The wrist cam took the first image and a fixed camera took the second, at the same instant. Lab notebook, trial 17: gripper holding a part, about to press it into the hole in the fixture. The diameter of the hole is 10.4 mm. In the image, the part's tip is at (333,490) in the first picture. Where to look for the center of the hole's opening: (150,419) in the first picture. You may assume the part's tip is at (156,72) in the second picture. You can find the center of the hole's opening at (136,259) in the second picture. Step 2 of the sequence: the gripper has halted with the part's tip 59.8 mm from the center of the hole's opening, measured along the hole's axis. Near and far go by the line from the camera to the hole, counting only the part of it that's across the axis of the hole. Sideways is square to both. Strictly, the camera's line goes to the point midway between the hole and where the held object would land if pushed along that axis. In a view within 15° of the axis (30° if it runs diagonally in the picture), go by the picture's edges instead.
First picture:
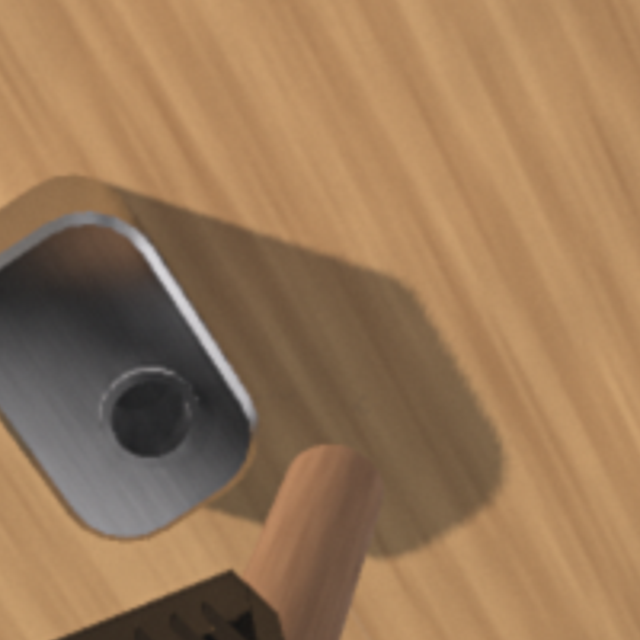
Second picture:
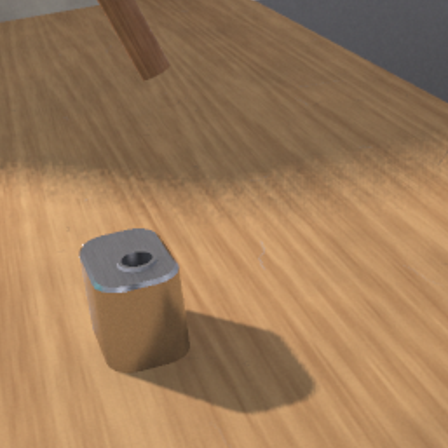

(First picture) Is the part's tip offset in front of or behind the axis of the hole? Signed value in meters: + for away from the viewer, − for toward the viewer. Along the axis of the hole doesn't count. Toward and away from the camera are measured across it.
-0.0040

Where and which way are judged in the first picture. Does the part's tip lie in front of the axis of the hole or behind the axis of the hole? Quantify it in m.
in front, 0.0040 m

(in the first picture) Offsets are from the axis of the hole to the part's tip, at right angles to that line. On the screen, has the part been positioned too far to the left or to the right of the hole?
It has been positioned too far to the right.

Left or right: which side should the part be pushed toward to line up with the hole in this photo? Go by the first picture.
left

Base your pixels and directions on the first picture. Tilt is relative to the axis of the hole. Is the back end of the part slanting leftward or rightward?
It slants leftward.
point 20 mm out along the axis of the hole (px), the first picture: (167,467)
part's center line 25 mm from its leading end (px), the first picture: (289,610)
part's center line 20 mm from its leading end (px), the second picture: (124,15)
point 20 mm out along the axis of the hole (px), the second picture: (127,203)
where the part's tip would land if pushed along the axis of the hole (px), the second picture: (180,245)
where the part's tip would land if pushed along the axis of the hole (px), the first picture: (242,342)
